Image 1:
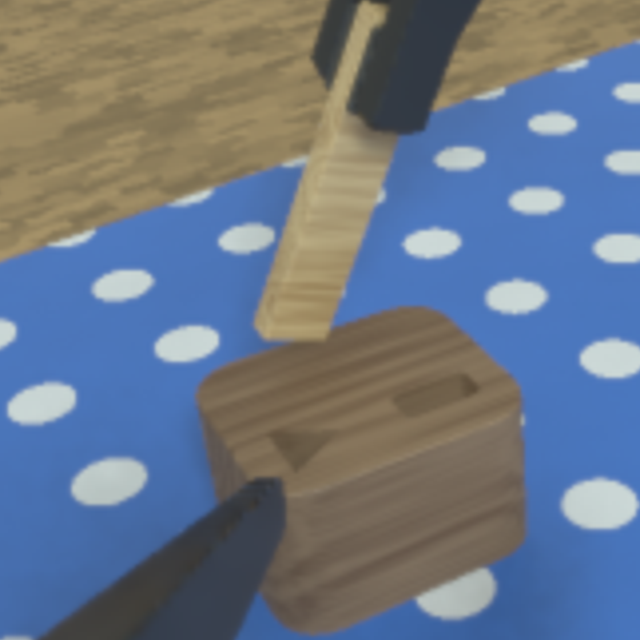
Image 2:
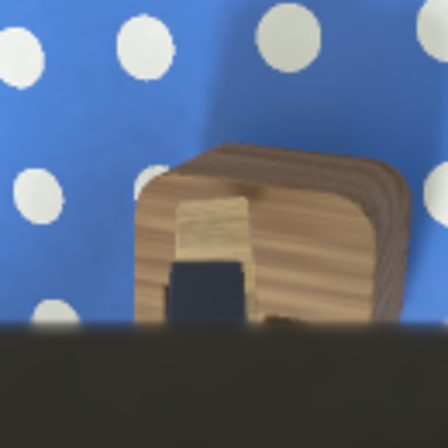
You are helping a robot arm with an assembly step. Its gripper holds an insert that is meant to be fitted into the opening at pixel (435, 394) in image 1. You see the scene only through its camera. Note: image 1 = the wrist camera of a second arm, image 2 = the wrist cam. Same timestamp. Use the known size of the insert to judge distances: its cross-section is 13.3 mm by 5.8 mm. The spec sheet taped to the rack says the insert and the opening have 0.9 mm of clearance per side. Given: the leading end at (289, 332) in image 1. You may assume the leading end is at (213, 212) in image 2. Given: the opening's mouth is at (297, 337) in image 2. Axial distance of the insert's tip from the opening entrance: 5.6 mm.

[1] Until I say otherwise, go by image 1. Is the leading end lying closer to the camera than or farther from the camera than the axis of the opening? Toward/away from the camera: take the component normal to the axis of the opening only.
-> farther

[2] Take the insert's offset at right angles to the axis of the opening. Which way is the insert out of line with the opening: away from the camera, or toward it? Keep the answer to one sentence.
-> It is out of line away from the camera.

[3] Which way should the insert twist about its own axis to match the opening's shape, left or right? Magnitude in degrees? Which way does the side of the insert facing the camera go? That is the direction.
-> left, 5°

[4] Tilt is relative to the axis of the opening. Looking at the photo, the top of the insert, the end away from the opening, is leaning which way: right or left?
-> right

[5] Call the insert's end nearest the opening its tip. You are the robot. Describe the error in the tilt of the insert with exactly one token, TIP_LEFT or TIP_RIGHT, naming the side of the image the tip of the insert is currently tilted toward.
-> TIP_LEFT
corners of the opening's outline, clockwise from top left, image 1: (387, 397), (462, 370), (483, 390), (407, 419)
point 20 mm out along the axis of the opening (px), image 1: (427, 299)
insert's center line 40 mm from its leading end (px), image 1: (356, 140)
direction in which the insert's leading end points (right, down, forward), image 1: [-0.37, 0.84, 0.41]
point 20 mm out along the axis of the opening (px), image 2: (264, 376)
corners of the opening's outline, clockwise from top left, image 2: (263, 313), (335, 326), (333, 362), (261, 348)
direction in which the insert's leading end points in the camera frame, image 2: [0.00, -0.41, 0.91]
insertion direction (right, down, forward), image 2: [0.39, -0.27, 0.88]
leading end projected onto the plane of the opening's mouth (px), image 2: (224, 205)
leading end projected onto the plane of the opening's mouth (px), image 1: (293, 357)
